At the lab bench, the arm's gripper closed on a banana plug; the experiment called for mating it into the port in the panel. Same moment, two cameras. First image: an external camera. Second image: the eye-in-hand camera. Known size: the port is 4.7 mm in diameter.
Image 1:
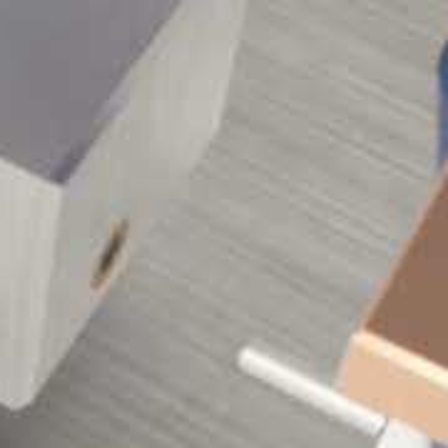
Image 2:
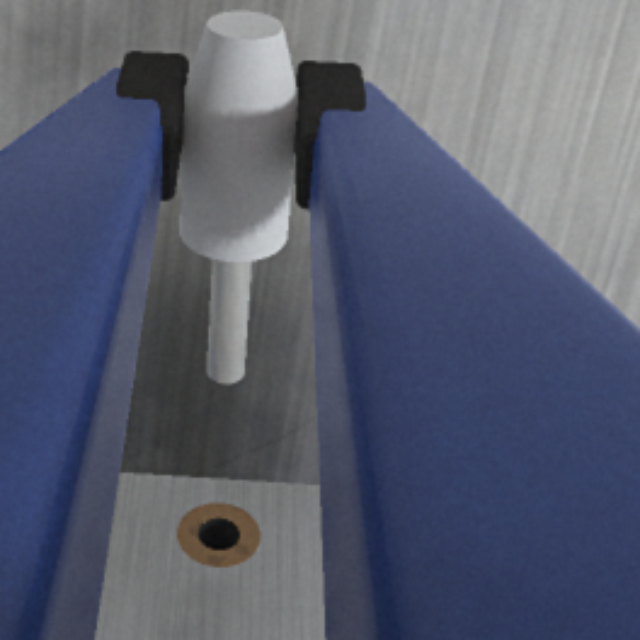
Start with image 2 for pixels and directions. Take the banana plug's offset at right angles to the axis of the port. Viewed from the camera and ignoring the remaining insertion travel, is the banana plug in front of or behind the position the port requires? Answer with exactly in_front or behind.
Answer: behind
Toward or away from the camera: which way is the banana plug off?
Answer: Away from the camera
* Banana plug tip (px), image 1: (241, 349)
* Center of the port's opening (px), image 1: (110, 254)
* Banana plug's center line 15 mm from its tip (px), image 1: (365, 411)
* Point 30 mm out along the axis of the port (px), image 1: (354, 376)
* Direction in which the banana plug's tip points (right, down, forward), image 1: [-0.86, -0.39, 0.34]
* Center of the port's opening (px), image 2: (218, 534)
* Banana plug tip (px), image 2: (225, 375)
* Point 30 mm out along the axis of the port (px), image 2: (233, 306)
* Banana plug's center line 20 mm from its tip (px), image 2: (234, 214)
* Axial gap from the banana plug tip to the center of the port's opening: 17 mm
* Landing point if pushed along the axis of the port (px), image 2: (217, 498)
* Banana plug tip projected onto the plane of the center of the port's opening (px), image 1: (106, 280)
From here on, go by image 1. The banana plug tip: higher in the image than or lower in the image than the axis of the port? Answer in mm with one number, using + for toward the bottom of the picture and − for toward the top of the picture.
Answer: 3
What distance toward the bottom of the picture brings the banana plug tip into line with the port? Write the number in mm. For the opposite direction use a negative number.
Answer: -3
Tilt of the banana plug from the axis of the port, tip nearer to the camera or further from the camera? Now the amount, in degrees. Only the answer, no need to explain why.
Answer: 0.1° nearer
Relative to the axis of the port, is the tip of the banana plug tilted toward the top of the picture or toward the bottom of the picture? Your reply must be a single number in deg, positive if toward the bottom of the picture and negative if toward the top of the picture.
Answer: 0.3
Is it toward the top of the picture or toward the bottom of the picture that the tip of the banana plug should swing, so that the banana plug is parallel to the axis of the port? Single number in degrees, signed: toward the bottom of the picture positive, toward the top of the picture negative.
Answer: -0.3
